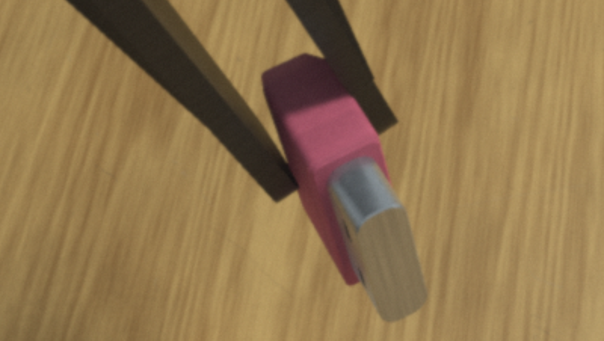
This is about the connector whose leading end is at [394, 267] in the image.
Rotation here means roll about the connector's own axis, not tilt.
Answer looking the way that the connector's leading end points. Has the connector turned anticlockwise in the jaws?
yes
